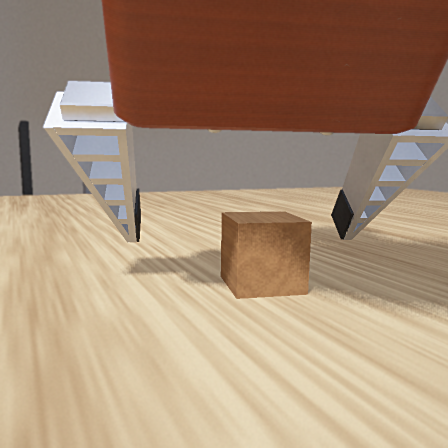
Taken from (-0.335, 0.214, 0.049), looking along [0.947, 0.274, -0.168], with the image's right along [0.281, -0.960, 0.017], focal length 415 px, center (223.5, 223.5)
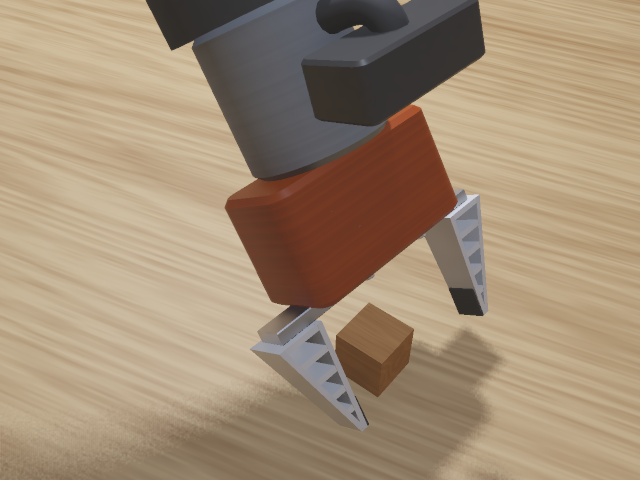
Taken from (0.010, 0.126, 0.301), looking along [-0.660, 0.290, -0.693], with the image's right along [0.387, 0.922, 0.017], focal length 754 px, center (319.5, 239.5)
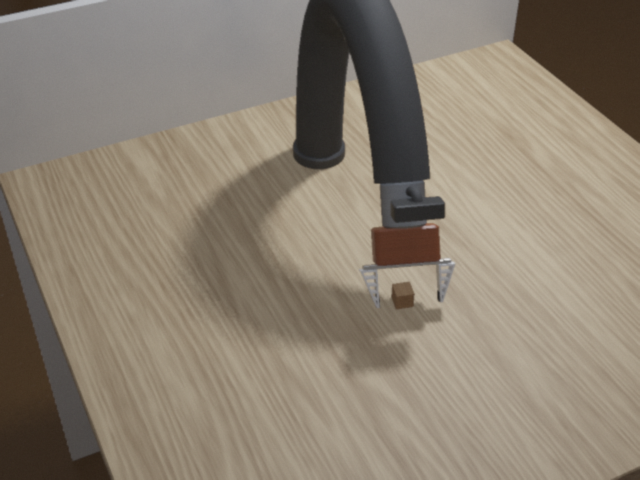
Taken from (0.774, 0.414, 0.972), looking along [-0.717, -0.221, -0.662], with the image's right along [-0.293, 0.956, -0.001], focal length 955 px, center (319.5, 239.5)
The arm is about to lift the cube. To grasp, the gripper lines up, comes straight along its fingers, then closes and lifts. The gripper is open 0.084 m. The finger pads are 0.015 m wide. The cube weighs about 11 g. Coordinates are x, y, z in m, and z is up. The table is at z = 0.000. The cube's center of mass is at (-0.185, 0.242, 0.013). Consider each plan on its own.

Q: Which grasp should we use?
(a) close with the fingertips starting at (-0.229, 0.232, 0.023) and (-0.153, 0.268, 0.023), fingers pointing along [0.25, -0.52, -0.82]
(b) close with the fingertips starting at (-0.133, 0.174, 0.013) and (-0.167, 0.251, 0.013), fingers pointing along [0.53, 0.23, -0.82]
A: (a)

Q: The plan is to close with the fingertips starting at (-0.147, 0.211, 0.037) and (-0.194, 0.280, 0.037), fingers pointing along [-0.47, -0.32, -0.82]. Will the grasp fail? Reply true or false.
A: true

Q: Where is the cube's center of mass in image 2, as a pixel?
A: (373, 349)

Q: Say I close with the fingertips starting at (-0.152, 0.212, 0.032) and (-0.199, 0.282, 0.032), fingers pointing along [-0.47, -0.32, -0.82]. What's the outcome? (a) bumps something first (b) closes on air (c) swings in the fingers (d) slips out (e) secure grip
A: b

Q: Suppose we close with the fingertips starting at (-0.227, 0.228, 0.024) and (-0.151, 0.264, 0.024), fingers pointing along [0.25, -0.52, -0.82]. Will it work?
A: Yes

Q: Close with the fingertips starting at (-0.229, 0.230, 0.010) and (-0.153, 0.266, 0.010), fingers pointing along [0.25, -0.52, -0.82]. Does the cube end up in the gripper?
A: Yes

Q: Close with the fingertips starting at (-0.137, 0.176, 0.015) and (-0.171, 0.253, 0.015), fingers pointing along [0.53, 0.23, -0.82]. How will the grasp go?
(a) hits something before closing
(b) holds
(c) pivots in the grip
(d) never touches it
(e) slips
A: a

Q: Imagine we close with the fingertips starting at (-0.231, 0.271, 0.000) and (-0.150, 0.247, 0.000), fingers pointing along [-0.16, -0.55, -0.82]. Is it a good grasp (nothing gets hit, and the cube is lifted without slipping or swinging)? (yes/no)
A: no
